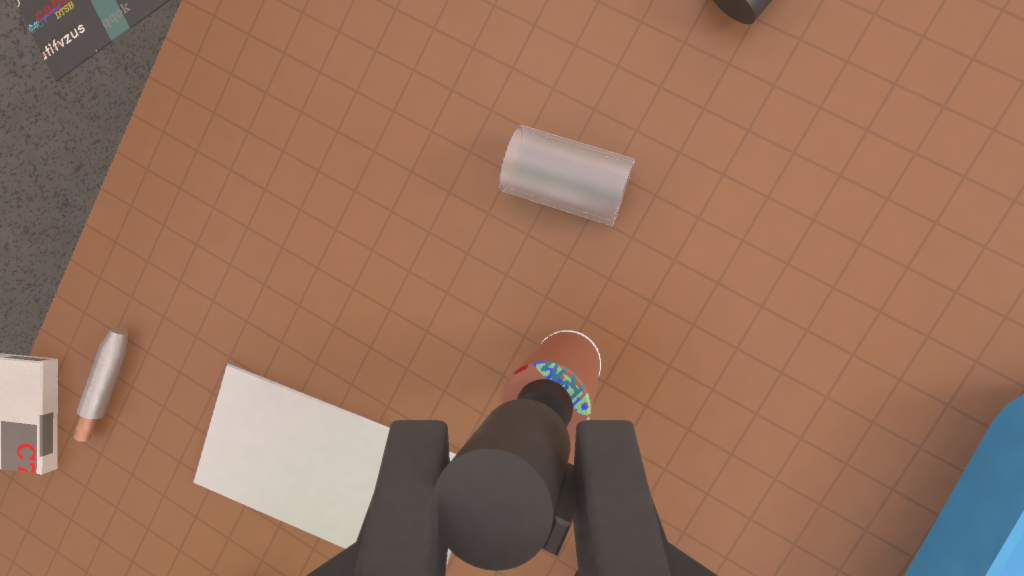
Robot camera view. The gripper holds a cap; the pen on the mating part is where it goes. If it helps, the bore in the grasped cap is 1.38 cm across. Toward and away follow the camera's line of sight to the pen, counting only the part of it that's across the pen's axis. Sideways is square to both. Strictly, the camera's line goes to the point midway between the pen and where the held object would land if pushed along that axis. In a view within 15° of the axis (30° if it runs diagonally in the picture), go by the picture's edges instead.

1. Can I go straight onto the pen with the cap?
Yes. It's lined up and straight, so push it straight on.
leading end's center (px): (524, 444)
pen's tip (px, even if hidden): (534, 426)
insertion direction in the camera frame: [0.18, -0.05, 0.98]
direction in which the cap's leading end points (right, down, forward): [0.17, -0.05, 0.98]
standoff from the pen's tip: 12.0 mm
